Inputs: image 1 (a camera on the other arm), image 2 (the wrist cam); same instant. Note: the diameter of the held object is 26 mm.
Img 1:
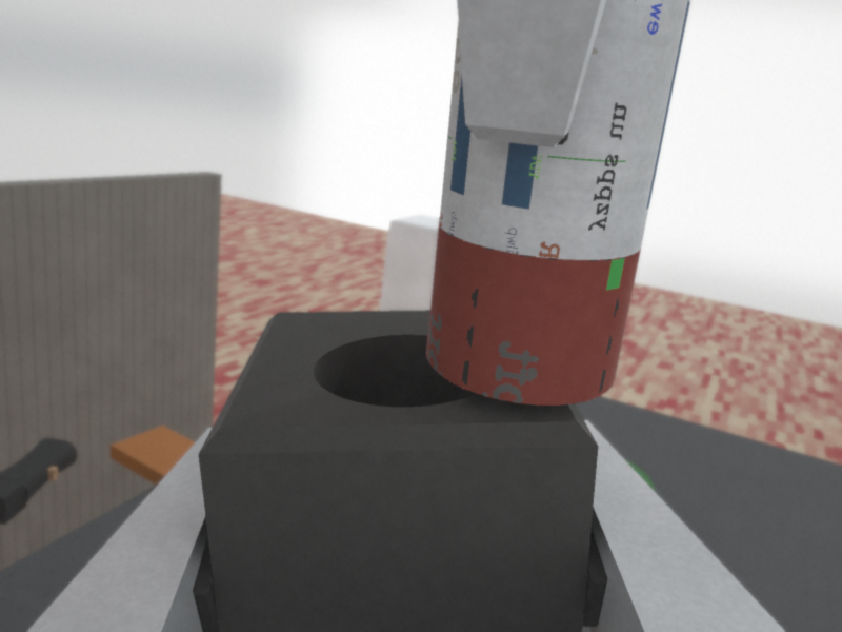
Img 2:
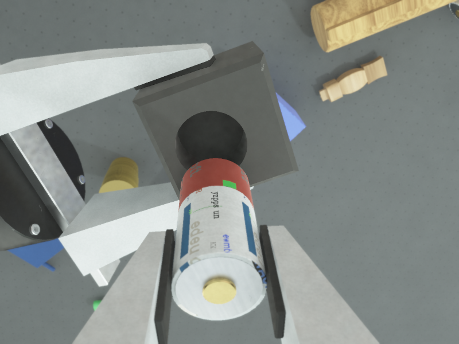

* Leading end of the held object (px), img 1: (519, 363)
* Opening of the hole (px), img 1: (405, 366)
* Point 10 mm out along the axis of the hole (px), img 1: (405, 300)
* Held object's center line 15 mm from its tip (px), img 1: (534, 259)
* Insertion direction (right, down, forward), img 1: [0.00, 0.95, 0.32]
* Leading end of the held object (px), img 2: (215, 187)
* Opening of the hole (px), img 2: (211, 146)
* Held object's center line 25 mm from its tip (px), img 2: (216, 229)
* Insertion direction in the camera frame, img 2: [-0.06, -0.43, 0.90]
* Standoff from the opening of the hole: 2.0 mm
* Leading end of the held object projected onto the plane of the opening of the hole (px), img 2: (215, 185)
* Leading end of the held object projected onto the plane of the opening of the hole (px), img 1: (518, 376)
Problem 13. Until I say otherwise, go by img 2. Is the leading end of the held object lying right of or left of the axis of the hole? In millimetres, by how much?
0.7 mm right
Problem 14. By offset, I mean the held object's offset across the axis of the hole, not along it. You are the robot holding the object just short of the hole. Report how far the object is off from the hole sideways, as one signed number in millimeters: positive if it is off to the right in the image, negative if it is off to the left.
+0.7 mm
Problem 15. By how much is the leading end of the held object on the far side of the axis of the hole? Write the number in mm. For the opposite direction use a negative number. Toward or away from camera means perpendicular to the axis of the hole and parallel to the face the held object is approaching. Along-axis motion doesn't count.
16.2
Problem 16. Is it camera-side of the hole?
No.
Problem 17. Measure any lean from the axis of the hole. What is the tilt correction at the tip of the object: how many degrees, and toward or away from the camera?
5° away from the camera
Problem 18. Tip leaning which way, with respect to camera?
Toward the camera.
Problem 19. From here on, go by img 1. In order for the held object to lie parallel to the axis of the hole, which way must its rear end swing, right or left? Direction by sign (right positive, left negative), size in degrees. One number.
-5
